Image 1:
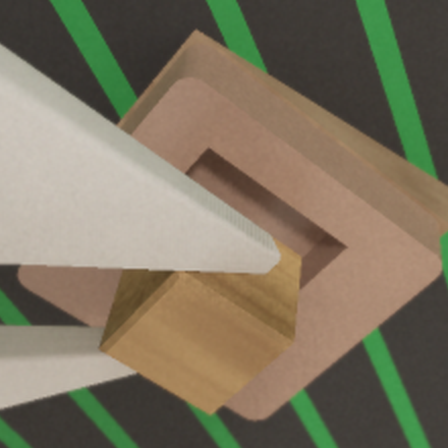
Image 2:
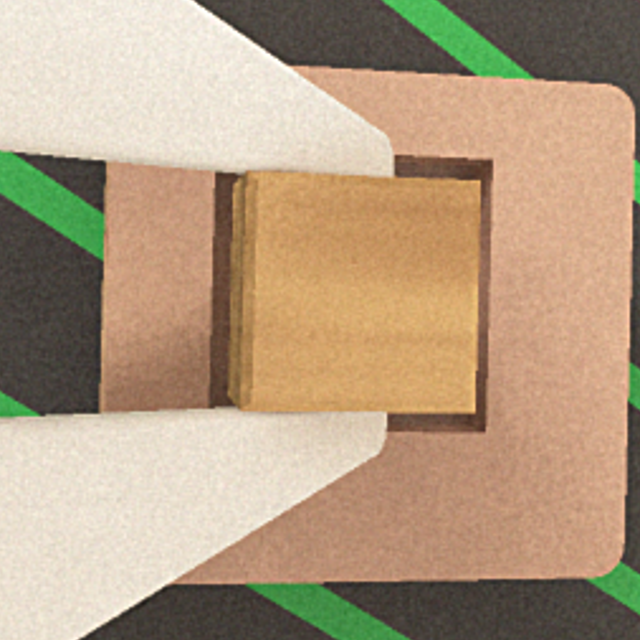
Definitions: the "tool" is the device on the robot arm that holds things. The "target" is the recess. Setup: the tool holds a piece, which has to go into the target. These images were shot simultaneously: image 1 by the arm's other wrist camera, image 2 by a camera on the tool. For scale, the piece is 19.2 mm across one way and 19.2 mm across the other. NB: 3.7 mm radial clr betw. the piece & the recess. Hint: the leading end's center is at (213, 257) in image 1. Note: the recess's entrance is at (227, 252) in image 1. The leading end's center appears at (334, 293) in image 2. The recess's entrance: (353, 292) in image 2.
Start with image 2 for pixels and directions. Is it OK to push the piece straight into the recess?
Yes. It's lined up and straight, so guide it straight in.
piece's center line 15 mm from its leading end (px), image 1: (200, 321)
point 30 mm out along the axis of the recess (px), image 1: (202, 388)
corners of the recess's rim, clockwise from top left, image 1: (208, 147), (347, 246), (243, 341), (108, 257)
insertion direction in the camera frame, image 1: [0.03, -0.64, 0.77]
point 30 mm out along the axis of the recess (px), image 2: (401, 293)
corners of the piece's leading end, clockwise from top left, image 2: (242, 195), (429, 202), (424, 388), (237, 385)
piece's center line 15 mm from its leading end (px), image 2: (354, 293)
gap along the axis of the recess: 3 mm
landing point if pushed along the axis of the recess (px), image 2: (331, 293)
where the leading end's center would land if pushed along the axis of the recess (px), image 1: (215, 245)
